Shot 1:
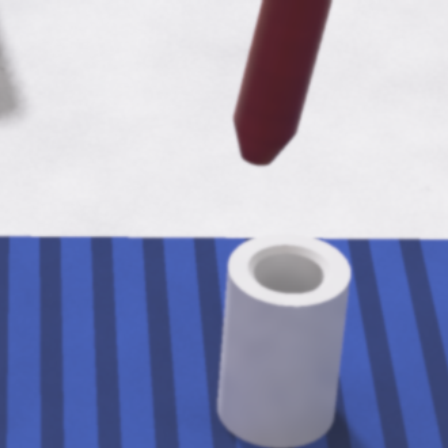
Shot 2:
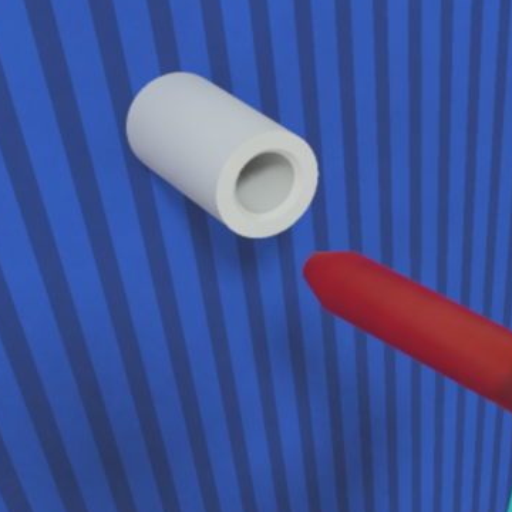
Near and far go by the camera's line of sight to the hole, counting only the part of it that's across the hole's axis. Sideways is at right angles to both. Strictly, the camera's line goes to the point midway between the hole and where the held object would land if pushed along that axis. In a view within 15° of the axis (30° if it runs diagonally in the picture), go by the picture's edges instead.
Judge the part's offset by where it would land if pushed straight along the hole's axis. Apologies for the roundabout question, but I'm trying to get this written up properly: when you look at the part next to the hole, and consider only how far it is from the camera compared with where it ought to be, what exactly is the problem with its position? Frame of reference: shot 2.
It's too close to the camera

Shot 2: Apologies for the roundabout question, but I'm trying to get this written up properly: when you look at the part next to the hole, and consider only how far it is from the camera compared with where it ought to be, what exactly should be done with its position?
Move it farther from the camera

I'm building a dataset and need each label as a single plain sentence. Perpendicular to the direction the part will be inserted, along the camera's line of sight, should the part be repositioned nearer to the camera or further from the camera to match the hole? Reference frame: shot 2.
It should be repositioned further from the camera.

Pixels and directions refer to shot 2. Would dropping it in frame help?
No

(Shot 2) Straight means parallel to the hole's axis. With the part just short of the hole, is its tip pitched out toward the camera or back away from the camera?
Out toward the camera

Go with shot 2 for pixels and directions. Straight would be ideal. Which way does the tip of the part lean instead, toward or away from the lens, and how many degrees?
Toward the lens, 5.4°

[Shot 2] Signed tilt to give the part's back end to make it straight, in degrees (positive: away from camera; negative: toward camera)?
-5.4°

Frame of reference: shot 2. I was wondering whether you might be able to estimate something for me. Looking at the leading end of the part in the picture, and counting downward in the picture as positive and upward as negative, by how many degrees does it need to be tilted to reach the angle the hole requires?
-6.4°

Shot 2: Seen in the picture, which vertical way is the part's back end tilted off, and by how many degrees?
Up, 6.4°

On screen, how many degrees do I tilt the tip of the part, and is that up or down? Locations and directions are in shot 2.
6.4°, up
